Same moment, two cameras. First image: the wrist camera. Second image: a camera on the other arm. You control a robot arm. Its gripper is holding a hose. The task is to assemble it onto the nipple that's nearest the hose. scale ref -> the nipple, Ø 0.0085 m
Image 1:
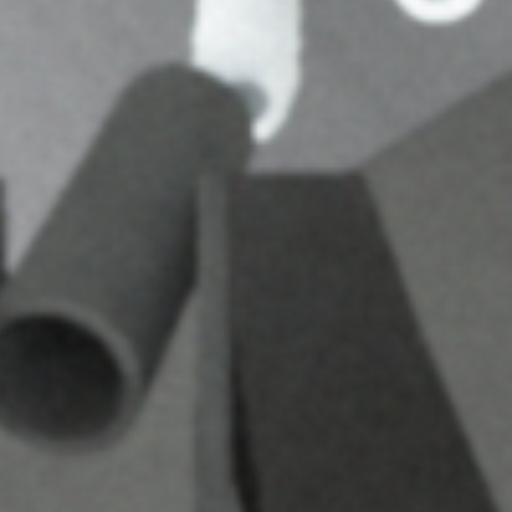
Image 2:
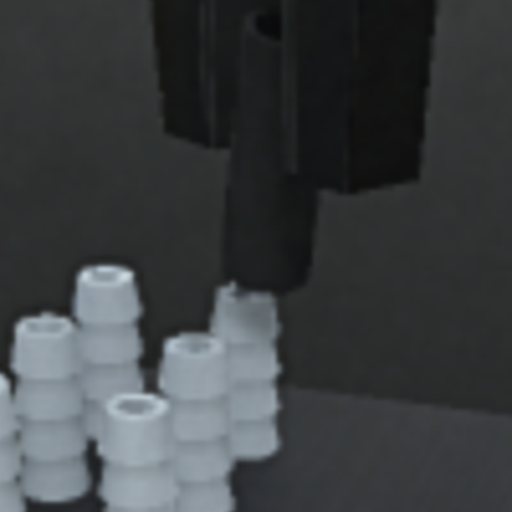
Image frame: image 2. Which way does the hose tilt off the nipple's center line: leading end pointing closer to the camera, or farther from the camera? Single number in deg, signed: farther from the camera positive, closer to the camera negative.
10

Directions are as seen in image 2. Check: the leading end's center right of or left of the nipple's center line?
Right

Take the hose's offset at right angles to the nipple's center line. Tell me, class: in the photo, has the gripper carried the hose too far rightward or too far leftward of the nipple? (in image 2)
It has carried it too far rightward.

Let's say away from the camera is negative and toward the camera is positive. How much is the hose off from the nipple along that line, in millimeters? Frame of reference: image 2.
+3.5 mm

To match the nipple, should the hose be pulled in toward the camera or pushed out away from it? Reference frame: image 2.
Pushed out

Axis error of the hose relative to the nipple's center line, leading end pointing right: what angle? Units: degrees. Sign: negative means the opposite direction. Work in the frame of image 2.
-6

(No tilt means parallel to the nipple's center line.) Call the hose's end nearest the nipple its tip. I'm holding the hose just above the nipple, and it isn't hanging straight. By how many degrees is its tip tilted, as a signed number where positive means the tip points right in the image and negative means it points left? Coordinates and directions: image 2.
-6°
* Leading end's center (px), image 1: (185, 127)
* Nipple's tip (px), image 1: (243, 102)
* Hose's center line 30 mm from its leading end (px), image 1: (61, 365)
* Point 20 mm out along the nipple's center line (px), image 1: (234, 251)
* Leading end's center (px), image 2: (264, 272)
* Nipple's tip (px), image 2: (244, 293)
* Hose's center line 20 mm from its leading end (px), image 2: (281, 120)
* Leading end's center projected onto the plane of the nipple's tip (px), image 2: (264, 303)
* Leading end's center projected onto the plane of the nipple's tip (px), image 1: (188, 100)

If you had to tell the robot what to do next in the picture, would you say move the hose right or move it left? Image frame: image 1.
I'd say move it right.

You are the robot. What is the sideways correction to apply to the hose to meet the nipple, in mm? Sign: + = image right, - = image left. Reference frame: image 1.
+4.2 mm
